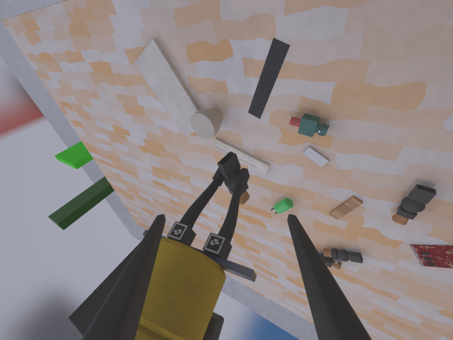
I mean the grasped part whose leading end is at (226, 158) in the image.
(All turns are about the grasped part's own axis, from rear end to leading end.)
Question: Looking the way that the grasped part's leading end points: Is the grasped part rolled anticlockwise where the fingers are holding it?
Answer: Yes
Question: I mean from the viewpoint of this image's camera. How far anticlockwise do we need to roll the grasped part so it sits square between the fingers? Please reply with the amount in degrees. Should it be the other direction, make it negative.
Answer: 20
